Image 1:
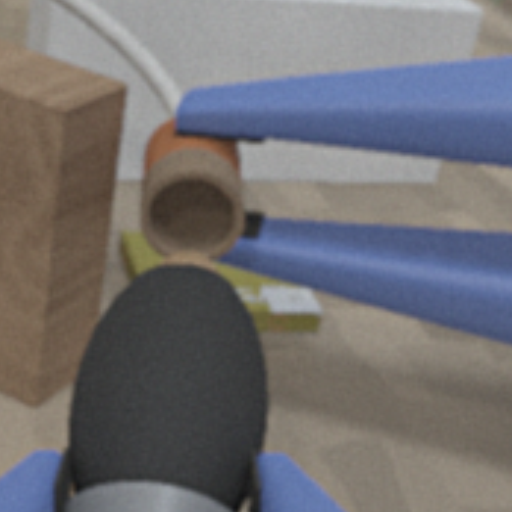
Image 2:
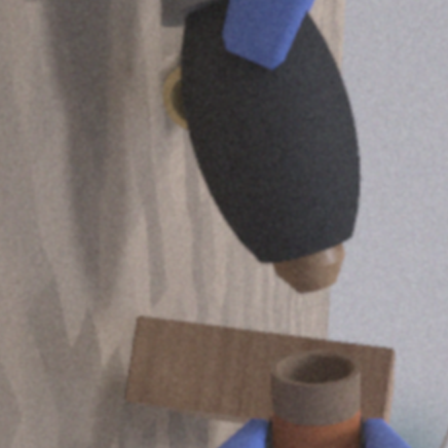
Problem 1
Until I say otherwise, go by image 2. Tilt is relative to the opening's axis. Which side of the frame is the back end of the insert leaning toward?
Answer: Left
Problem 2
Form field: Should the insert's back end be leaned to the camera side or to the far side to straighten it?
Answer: The back end should be leaned 6° to the camera side.
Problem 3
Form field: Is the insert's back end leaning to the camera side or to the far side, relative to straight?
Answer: The back end leans 6° to the far side.
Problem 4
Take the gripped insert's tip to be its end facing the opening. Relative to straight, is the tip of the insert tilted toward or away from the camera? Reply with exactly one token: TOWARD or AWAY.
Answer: TOWARD
